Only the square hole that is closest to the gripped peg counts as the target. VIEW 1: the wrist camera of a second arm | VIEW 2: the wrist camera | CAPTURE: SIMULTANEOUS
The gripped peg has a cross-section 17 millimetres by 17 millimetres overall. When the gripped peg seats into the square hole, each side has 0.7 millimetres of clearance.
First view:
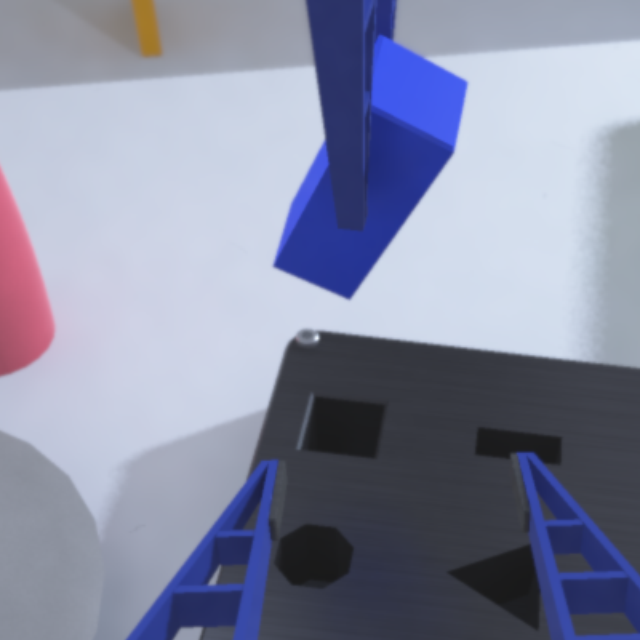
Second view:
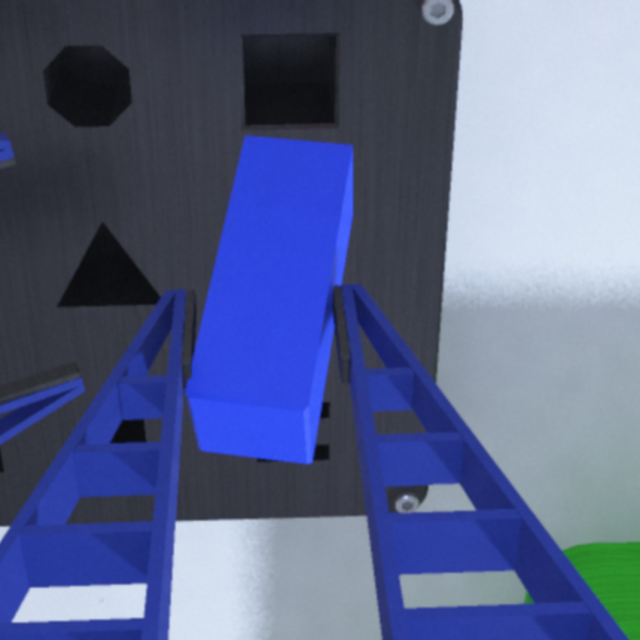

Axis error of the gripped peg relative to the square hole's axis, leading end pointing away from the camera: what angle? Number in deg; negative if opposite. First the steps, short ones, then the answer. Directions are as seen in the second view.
Leading end at [301, 173]
30 mm back along its center line: [270, 327]
If it were straight, that would be at [310, 265]
The difference has a component of 70.2 px farther from the camera
At about 5.93 px/mm, that's 70.2 / 5.93 = 11.8 mm
Its back end leans asin(11.8 / 30) = 23° that way, so its leading end points closer to the camera
Final answer: -23
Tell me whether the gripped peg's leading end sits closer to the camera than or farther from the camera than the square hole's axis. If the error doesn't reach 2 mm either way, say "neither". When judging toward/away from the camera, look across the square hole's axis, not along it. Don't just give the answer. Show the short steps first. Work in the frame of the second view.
The second view: leading end at [301, 173], square hole at [289, 82]
The first view: leading end at [319, 253], square hole at [343, 424]
Let g be the gap along the axis, d the offset away from the second view's camera, and s the offset to the right in the second view
s ≈ 0.5 mm
In the second view it looks 14.4 mm out along the axis: 0.36 g + 0.93 d = 14.4
In the first view it looks 35.3 mm out along the axis: 0.67 g - 0.07 d + 0.73 s = 35.3
Solving: g = 51.7 mm, d = -4.5 mm
Final answer: closer
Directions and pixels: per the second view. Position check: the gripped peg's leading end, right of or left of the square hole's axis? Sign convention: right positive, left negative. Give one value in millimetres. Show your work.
Leading end at [301, 173], square hole at [289, 82]
Gap along the axis ≈ 51.3 mm
Pushed straight in, it lands at [290, 61]
Its miss has a component of 2.4 px right
Scale that way ≈ 5.05 px/mm
Offset = 2.4 / 5.05 = 0.5 mm
Final answer: 0.5
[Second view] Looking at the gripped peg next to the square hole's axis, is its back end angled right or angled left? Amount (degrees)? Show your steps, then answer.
Leading end at [301, 173]
30 mm back along its center line: [270, 327]
If it were straight, that would be at [310, 265]
The difference has a component of 46.4 px left
At about 6.92 px/mm, that's 46.4 / 6.92 = 6.7 mm
Its back end leans asin(6.7 / 30) = 13° that way, so its leading end points right
Final answer: left, 13°
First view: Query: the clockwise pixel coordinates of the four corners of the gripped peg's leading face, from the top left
[292, 209], [360, 240], [346, 298], [275, 267]
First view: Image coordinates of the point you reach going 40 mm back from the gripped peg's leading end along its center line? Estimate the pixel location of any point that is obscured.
[399, 122]
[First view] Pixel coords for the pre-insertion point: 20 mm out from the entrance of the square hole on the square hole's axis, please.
[342, 366]
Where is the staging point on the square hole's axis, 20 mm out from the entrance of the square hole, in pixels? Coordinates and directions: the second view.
[293, 122]
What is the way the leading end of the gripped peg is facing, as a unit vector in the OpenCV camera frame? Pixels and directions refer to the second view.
[0.16, -0.84, 0.51]
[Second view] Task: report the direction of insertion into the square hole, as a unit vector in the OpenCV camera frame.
[-0.03, -0.56, 0.83]
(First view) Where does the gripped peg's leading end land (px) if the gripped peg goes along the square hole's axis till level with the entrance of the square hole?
[326, 422]
